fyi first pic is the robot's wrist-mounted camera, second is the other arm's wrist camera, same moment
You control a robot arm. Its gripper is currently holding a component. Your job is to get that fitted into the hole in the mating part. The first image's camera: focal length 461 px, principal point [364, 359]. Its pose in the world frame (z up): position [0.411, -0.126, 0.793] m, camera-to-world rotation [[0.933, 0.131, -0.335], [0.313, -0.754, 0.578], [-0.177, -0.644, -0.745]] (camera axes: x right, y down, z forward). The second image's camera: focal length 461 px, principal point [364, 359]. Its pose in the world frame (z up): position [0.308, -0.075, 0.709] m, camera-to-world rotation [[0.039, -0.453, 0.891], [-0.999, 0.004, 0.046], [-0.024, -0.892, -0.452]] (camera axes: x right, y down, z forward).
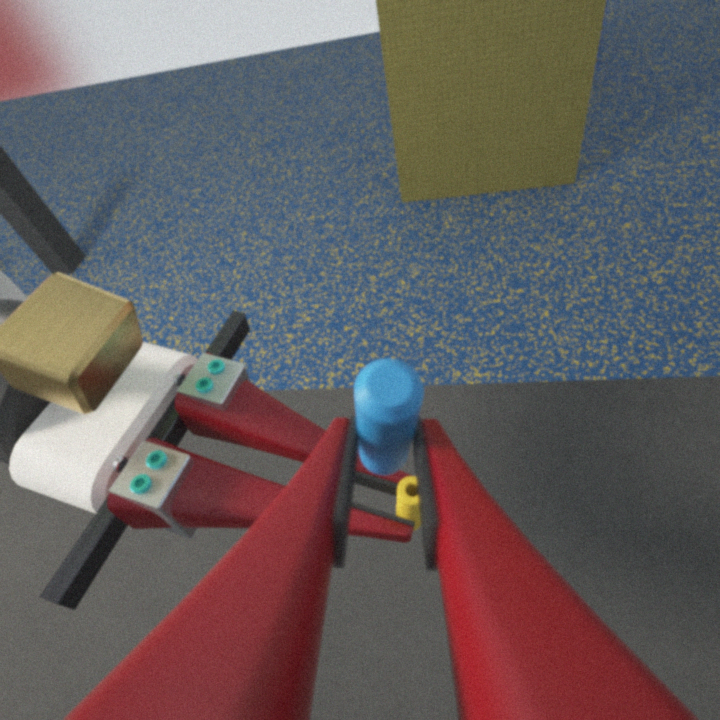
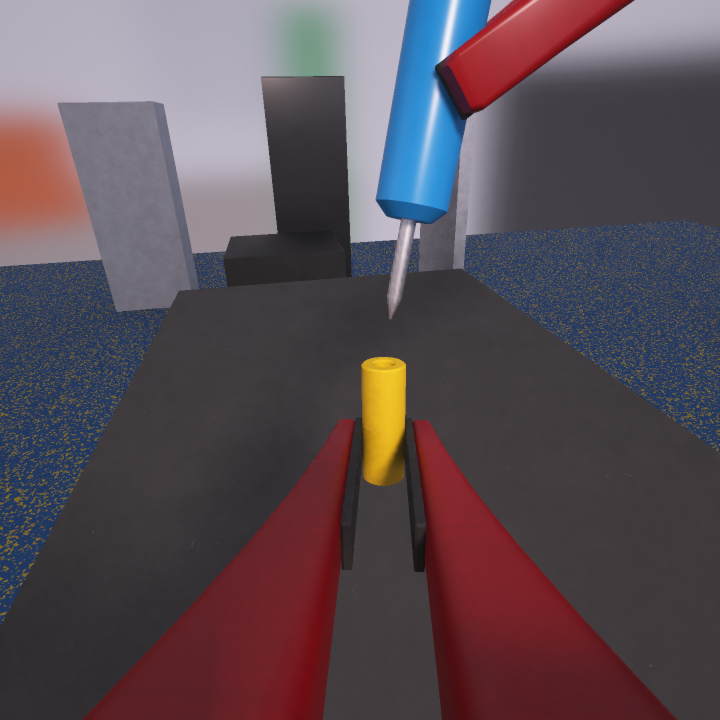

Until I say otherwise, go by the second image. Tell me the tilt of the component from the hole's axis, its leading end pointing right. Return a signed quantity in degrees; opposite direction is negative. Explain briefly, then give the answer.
Leading end at [390, 319]
30 mm back along its center line: [427, 121]
If it were straight, that would be at [391, 114]
The difference has a component of 36.7 px right
At about 6.89 px/mm, that's 36.7 / 6.89 = 5.3 mm
Its back end leans asin(5.3 / 30) = 10° that way, so its leading end points left
Final answer: -10

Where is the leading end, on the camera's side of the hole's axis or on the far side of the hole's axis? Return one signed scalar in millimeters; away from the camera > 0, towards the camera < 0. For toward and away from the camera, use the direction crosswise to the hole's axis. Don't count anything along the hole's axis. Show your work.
The second image: leading end at [390, 319], hole at [383, 363]
The first image: leading end at [382, 468], hole at [412, 489]
Let g be the gap along the axis, d the offset away from the second image's camera, and s the offset to the right in the second image
s ≈ 1.1 mm
In the second image it looks 7.2 mm out along the axis: 0.95 g + 0.32 d = 7.2
In the first image it looks -8.7 mm across the axis (right is positive): 0.99 d - 0.14 s = -8.7
Solving: g = 10.5 mm, d = -8.6 mm
Final answer: -8.6

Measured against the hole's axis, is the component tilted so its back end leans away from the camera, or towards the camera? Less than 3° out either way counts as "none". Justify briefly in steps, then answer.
If it were straight, the component would be seen about 77° from end-on
It's seen about 82° from end-on
Its back end leans 82 - 77 = 5° away from the camera, so its leading end points towards the camera
Final answer: away

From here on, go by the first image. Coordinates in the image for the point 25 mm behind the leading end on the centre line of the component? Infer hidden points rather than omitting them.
[384, 442]

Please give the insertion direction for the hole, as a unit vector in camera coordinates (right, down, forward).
[0.03, 0.61, 0.79]

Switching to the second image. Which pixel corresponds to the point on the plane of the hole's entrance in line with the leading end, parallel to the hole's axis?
[389, 379]

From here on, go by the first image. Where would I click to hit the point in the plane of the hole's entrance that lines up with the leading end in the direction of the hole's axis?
[382, 484]

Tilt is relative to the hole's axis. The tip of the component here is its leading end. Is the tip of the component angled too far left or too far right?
Too far left

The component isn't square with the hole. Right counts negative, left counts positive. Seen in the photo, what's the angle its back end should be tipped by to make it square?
2°

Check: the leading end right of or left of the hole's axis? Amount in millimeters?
8.6 mm left

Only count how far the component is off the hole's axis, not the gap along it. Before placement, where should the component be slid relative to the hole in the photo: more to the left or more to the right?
It should be slid more to the right.
